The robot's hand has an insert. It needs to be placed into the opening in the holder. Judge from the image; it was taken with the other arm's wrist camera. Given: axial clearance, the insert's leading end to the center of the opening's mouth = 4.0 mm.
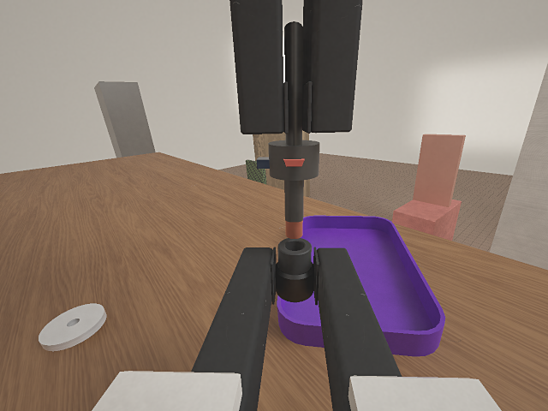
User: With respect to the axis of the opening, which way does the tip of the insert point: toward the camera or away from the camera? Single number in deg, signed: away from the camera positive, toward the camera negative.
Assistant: 0
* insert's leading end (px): [294, 235]
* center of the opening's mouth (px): [294, 245]
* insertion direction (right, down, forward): [0.01, 0.92, 0.39]
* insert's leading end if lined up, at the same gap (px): [294, 236]
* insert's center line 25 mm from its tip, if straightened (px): [294, 176]
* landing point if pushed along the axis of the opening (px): [294, 243]
